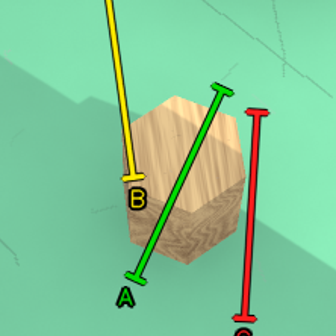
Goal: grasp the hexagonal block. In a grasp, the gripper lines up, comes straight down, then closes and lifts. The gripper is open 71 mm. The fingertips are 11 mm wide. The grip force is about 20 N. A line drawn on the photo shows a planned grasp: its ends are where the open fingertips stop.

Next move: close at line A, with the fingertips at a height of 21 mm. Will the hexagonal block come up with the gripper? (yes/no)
yes
